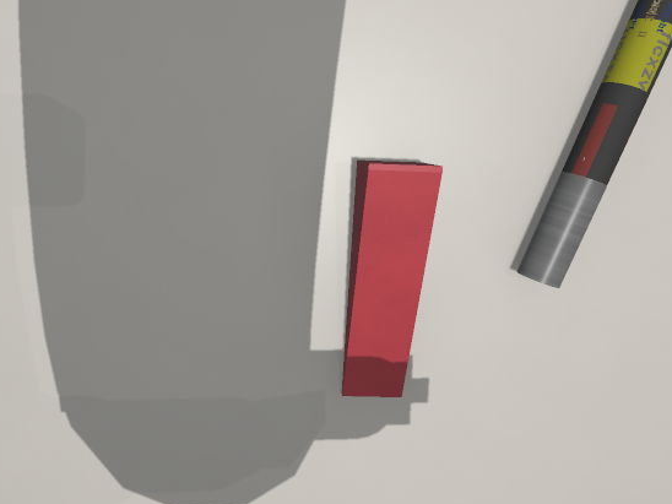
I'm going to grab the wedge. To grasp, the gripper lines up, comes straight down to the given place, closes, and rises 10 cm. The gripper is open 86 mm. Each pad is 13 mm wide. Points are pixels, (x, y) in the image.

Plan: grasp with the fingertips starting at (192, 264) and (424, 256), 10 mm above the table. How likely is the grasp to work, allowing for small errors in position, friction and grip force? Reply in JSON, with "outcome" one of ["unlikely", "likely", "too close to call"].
{"outcome": "too close to call"}
